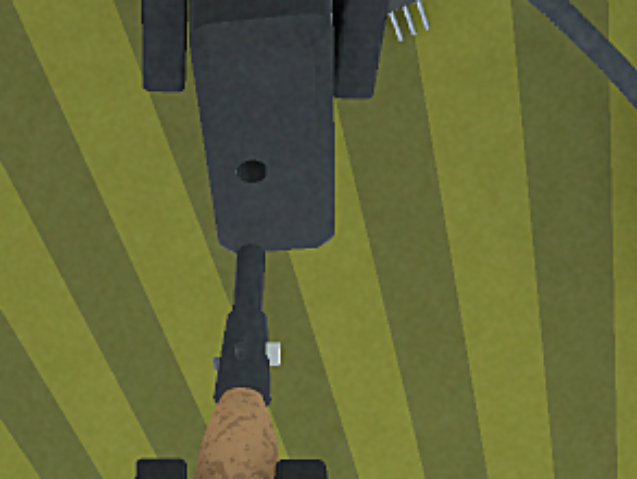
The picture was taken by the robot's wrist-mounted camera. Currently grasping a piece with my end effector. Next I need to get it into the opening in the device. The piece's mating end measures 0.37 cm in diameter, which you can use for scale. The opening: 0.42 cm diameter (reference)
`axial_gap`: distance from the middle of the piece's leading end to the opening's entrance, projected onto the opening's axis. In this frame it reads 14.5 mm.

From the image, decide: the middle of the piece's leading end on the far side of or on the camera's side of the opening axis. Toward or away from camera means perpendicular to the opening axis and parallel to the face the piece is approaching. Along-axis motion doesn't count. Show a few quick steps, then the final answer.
Tip at [251, 252], opening at [252, 171]
Gap along the axis ≈ 14.5 mm
Pushed straight in, it lands at [248, 164]
Its miss has a component of 7.7 px towards the camera
Scale that way ≈ 5.45 px/mm
Offset = 7.7 / 5.45 = 1.4 mm
So: camera's side
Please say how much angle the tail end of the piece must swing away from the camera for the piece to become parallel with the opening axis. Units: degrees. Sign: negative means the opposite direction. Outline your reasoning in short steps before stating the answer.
If it were straight, the piece would be seen about 51° from end-on
It's seen about 53° from end-on
Its tail end leans 53 - 51 = 2° away from the camera, so its tip points towards the camera
So: -2
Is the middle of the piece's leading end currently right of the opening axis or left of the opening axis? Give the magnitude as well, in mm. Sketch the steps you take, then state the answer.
Tip at [251, 252], opening at [252, 171]
Gap along the axis ≈ 14.5 mm
Pushed straight in, it lands at [248, 164]
Its miss has a component of 3.4 px left
Scale that way ≈ 7.6 px/mm
Offset = 3.4 / 7.6 = 0.4 mm
So: left, 0.4 mm
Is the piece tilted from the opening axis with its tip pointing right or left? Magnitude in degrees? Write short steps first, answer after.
Tip at [251, 252]
20 mm back along its center line: [242, 390]
If it were straight, that would be at [255, 388]
The difference has a component of 12.5 px left
At about 8.38 px/mm, that's 12.5 / 8.38 = 1.5 mm
Its tail end leans asin(1.5 / 20) = 4° that way, so its tip points right
So: right, 4°
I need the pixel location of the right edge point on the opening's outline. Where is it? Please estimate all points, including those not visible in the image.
[267, 170]
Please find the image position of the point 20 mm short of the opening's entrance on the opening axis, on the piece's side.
[256, 295]
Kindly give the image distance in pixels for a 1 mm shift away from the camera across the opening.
5.4
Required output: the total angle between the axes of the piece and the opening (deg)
5°
